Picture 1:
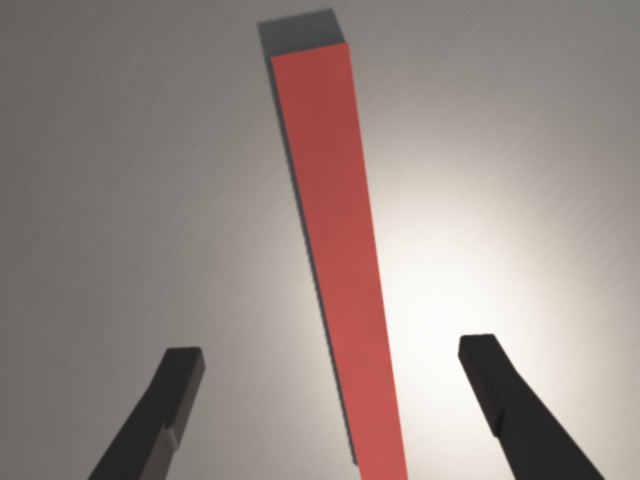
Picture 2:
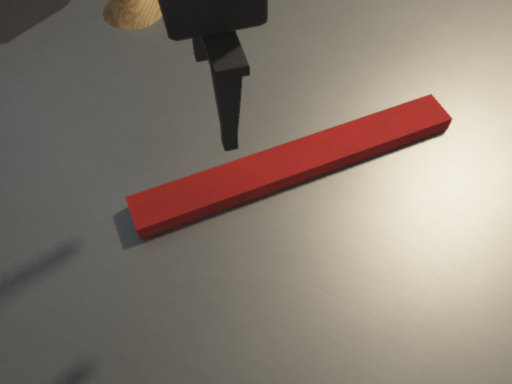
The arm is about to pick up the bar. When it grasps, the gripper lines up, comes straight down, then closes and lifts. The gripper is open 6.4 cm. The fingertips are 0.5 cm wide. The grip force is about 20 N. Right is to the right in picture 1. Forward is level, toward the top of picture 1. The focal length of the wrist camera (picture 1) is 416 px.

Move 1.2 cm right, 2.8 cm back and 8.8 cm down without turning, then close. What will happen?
The fingers miss it, and close on air.
